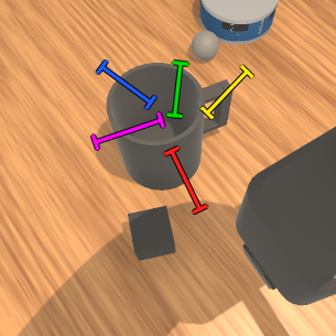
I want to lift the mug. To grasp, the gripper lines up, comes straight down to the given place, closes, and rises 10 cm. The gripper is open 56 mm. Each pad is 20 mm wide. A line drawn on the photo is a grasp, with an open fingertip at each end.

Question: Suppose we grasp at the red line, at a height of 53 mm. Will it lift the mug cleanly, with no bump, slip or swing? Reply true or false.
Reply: true
